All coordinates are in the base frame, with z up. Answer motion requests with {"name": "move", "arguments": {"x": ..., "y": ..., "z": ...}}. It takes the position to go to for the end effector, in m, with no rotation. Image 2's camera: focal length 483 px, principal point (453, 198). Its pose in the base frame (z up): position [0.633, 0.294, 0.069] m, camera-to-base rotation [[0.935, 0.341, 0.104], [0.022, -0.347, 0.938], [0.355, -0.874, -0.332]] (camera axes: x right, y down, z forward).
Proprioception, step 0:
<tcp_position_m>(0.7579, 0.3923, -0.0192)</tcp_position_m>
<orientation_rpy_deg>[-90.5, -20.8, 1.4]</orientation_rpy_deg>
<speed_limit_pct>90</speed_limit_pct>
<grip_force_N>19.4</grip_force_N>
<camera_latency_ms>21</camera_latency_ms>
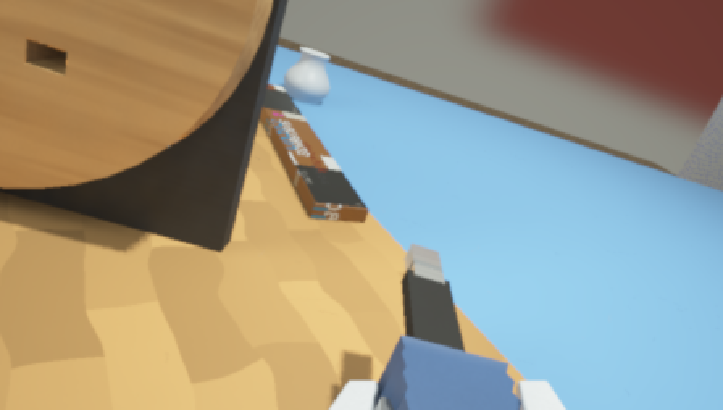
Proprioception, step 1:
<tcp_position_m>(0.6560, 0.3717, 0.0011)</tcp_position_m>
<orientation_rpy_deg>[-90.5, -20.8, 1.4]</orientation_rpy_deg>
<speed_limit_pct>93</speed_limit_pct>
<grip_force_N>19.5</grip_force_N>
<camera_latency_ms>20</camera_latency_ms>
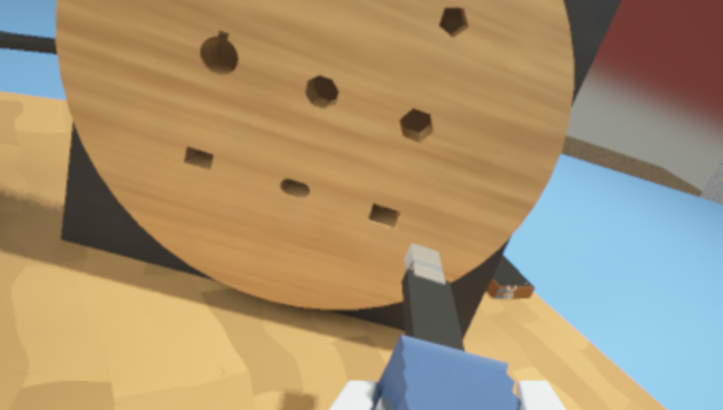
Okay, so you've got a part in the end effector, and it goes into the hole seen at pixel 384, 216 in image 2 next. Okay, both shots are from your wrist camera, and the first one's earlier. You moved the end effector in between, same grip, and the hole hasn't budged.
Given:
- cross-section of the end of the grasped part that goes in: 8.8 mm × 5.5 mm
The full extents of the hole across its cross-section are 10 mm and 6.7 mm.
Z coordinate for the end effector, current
0.0011
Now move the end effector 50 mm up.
{"name": "move", "arguments": {"x": 0.6560, "y": 0.3717, "z": 0.0511}}
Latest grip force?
19.5 N
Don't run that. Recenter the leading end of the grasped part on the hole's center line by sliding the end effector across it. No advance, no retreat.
{"name": "move", "arguments": {"x": 0.6441, "y": 0.3705, "z": -0.0036}}
